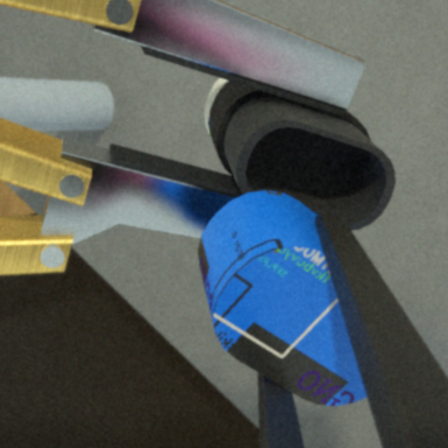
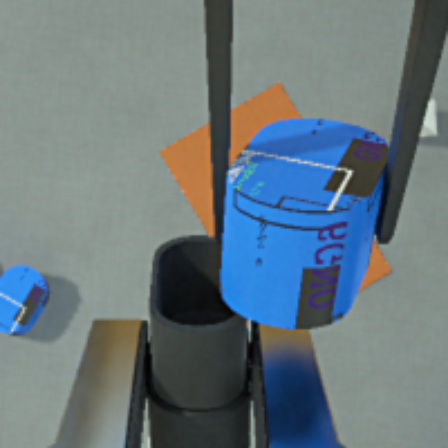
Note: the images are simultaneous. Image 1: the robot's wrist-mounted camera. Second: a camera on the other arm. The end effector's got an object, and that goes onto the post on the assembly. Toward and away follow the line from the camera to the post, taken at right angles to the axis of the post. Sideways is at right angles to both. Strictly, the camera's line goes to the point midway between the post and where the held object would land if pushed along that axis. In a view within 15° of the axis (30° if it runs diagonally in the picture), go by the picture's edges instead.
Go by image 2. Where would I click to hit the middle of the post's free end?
[198, 280]

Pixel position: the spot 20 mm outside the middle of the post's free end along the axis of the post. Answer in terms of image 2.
[197, 180]

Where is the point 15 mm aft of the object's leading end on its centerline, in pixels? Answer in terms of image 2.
[307, 197]

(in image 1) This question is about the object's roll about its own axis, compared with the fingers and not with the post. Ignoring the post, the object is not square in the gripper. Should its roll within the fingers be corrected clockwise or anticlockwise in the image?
Anticlockwise

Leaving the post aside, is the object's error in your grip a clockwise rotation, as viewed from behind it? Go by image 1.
Yes

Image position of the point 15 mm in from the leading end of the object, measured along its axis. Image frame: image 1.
[305, 309]

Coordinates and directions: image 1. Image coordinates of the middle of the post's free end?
[317, 177]

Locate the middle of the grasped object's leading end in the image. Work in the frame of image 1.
[285, 265]

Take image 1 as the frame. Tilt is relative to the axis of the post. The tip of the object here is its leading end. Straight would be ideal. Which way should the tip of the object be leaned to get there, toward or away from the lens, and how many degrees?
Away from the lens, 4°

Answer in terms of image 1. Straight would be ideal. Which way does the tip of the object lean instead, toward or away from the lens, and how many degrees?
Toward the lens, 4°

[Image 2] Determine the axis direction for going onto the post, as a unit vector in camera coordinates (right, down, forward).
[0.00, 0.76, 0.65]

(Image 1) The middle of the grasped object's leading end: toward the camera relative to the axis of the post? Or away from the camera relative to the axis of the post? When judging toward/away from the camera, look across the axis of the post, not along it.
Away

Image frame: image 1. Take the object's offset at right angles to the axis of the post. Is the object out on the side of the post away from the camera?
Yes

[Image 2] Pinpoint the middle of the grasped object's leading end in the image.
[297, 272]

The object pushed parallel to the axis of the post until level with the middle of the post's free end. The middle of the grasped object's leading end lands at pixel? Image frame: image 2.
[296, 278]

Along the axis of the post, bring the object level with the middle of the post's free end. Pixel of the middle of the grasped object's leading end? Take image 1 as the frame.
[284, 263]

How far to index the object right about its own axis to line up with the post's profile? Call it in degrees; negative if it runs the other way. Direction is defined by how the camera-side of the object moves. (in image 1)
-20

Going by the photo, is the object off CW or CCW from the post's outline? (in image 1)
It's off 20° CW.

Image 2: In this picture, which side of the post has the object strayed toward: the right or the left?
It has strayed toward the right.

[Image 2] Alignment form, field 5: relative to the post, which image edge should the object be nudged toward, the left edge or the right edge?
Left edge

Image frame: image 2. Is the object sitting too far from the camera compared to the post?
Yes

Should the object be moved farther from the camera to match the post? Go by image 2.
No
